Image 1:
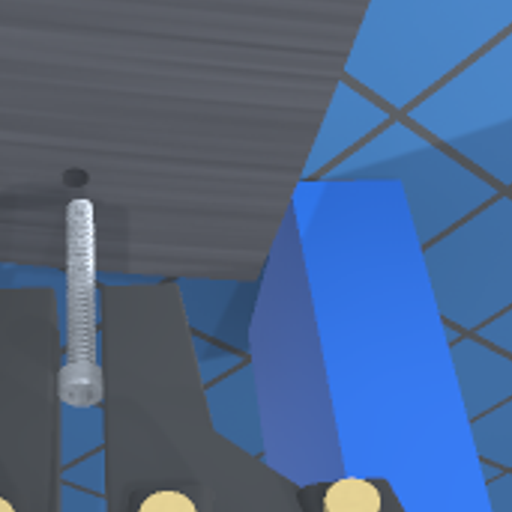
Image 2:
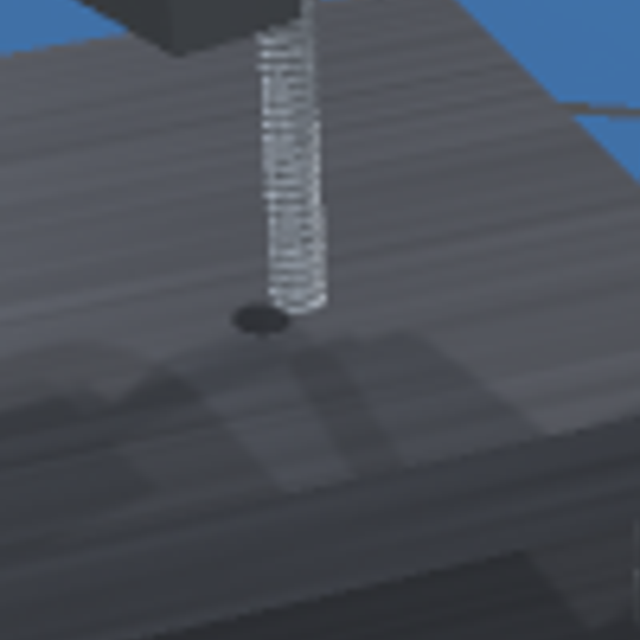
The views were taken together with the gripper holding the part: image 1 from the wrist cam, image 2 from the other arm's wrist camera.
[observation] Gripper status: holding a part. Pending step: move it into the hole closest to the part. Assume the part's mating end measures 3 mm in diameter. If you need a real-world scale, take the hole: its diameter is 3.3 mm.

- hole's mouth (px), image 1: [74, 178]
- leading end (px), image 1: [80, 207]
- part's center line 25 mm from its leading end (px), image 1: [81, 379]
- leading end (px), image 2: [298, 302]
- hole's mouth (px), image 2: [262, 319]
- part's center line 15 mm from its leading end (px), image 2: [288, 45]
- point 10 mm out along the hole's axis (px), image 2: [264, 154]
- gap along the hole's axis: 2.1 mm
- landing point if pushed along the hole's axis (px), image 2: [297, 337]
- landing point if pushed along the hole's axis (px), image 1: [80, 193]
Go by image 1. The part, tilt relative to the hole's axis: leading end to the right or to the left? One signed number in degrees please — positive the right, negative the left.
+1
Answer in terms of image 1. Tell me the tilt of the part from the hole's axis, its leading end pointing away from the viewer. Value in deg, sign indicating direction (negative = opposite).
+4
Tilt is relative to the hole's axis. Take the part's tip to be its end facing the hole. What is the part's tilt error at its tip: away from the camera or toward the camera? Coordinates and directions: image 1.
The tip is off by 4° away from the camera.
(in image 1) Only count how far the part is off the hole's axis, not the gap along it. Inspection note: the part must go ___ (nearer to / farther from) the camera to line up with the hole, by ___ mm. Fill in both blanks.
Nearer to, 2.7 mm
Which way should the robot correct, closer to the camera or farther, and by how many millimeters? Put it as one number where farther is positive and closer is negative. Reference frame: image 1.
-2.7 mm
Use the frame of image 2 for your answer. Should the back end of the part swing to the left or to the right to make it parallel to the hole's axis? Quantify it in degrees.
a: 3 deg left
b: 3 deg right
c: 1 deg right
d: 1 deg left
b
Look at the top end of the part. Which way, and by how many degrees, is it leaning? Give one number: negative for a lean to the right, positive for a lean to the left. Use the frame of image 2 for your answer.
+3°
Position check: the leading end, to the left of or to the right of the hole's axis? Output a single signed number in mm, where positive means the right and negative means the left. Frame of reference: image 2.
+1.9
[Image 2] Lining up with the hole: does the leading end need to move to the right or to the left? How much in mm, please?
left, 1.9 mm
